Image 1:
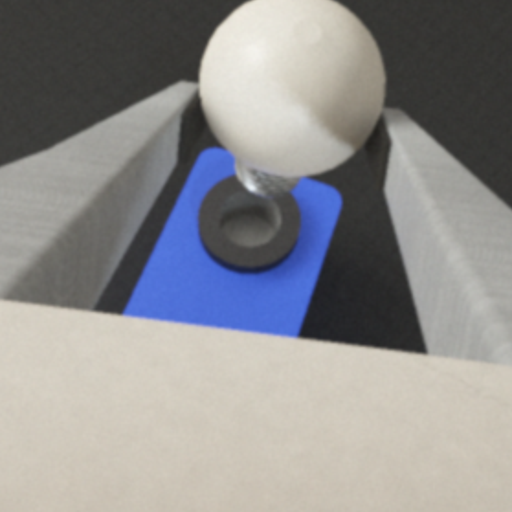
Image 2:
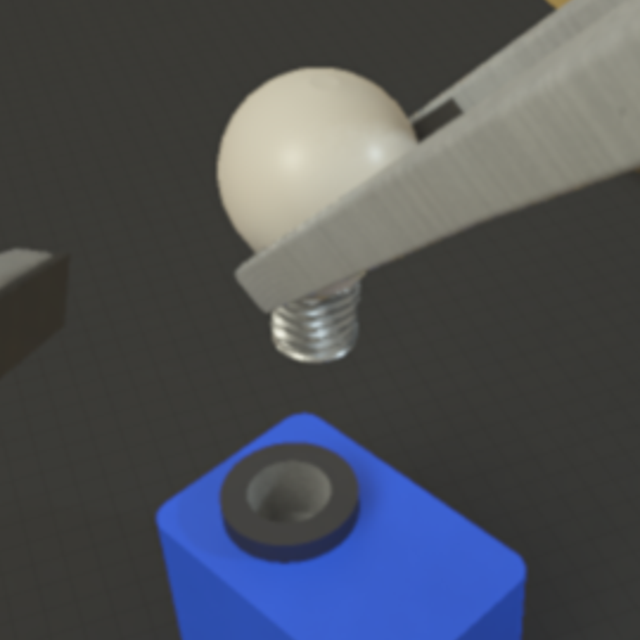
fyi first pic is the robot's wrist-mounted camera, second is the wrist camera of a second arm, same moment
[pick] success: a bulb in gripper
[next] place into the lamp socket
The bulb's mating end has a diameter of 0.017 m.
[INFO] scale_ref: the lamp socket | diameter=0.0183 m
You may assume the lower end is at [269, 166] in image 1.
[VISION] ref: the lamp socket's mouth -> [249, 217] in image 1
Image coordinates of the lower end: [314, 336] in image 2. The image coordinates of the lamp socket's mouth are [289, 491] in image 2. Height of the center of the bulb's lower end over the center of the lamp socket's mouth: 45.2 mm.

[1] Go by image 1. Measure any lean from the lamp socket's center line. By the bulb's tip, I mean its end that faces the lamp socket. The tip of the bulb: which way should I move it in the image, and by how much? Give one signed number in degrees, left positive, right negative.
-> -3°
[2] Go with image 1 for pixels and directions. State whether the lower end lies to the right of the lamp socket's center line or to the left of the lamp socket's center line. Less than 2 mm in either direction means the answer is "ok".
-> Right
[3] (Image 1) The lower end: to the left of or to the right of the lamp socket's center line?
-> Right
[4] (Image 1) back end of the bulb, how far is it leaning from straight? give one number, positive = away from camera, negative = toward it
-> -4°
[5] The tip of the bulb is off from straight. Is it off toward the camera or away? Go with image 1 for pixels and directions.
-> away
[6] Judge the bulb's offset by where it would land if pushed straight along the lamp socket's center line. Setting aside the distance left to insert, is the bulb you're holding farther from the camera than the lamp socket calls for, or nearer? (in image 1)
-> Nearer
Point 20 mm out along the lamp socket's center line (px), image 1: [253, 186]
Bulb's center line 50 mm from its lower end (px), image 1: [301, 51]
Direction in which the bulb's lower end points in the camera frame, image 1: [-0.14, 0.47, 0.87]
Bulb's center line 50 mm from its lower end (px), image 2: [322, 114]
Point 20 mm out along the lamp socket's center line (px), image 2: [281, 426]
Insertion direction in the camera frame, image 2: [0.03, 0.76, 0.65]
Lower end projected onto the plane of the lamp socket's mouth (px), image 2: [326, 493]
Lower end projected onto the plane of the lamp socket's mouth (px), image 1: [258, 242]
